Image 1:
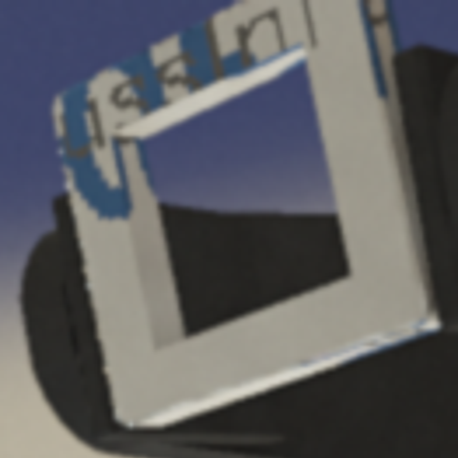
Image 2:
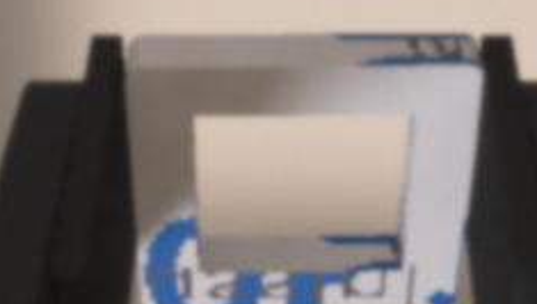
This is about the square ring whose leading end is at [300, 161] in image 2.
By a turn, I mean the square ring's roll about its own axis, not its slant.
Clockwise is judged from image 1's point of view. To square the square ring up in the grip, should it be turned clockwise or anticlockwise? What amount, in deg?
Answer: clockwise, 1 degree

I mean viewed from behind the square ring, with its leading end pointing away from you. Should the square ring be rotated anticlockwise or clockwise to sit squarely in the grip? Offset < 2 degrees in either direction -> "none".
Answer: none

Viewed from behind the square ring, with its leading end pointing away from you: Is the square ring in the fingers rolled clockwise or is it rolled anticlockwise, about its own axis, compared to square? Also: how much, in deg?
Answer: clockwise, 1 degree

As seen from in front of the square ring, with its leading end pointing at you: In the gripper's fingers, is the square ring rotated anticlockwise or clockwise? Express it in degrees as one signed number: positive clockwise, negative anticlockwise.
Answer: -1
